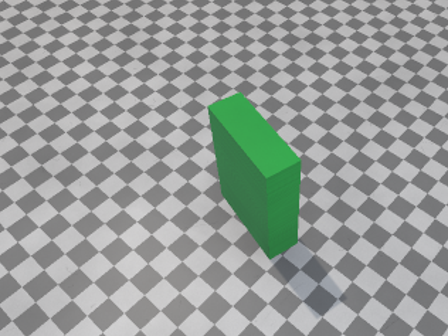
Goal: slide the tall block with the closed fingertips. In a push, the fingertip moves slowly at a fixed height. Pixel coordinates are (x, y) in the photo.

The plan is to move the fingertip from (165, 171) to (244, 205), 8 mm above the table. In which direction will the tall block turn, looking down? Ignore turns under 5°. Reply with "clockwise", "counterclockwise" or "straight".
clockwise
